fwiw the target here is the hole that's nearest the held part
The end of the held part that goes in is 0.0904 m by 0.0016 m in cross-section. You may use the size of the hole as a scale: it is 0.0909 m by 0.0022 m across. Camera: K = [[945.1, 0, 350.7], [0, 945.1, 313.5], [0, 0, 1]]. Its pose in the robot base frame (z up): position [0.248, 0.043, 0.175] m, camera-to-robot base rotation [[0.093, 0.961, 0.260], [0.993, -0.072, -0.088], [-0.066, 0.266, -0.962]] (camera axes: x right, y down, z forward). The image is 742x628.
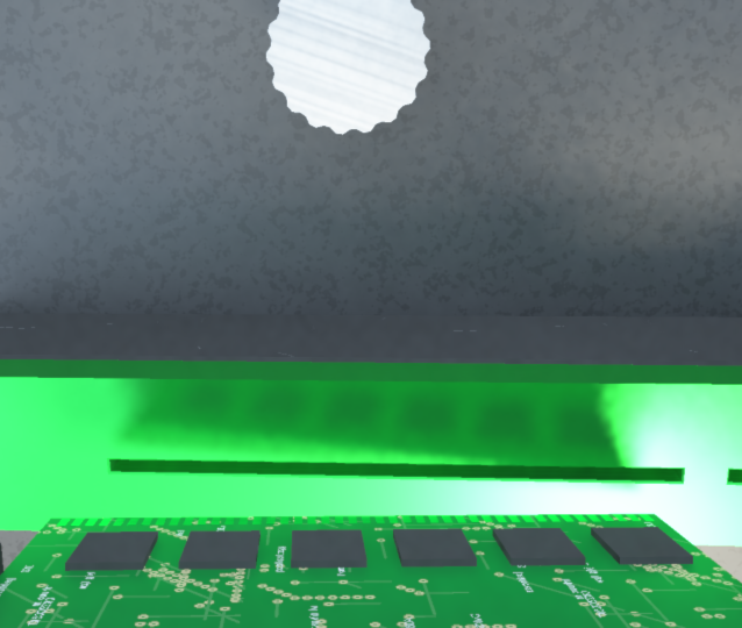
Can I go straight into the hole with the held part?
No. Swing the held part's tail end 6° left and 11° to the far side, pivoting on its leading end. Move the held part 4 mm right and 4 mm to the near side. Then guide it straight in.
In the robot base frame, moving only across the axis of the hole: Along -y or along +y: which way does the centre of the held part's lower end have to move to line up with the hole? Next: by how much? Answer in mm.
5 mm +y
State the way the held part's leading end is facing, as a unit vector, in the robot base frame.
[0.17, -0.13, -0.98]
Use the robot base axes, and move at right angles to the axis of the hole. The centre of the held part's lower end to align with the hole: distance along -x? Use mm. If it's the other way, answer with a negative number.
3
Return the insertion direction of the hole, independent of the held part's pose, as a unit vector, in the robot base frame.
[0.00, 0.00, -1.00]
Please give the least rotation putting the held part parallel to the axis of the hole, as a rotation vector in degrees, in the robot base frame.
[8, 10, 0]
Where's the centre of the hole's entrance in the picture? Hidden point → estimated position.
(390, 471)
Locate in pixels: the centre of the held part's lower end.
(357, 520)
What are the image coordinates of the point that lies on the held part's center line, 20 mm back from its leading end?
(365, 567)
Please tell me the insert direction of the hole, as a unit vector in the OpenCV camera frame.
[0.07, -0.27, 0.96]
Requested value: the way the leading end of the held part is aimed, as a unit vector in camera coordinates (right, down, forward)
[-0.05, -0.08, 1.00]
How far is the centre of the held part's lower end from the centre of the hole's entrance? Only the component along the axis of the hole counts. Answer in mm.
10 mm
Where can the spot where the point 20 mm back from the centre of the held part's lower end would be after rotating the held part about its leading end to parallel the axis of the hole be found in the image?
(348, 594)
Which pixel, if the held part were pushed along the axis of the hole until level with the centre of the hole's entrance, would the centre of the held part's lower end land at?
(361, 490)
